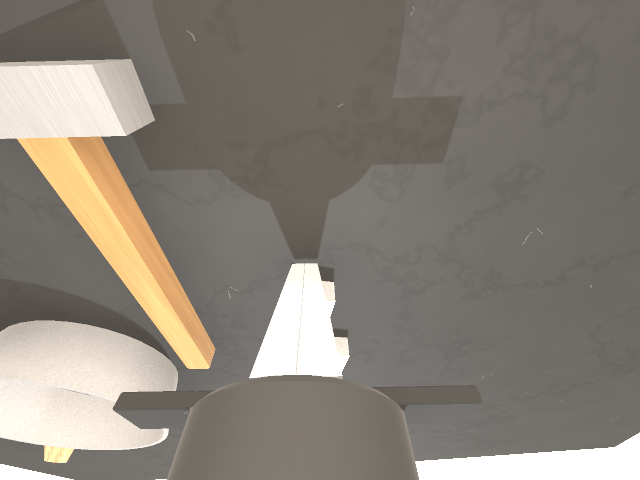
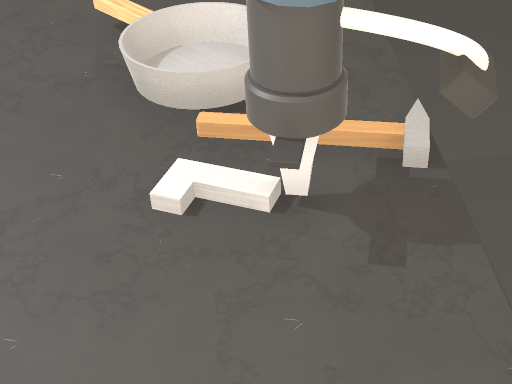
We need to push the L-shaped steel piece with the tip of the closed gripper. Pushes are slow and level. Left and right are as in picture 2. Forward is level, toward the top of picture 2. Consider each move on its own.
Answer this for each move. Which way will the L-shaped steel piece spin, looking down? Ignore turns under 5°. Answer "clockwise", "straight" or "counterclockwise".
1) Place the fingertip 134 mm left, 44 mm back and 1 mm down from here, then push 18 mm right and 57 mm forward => clockwise
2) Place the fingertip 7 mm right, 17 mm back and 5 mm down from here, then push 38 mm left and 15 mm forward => straight
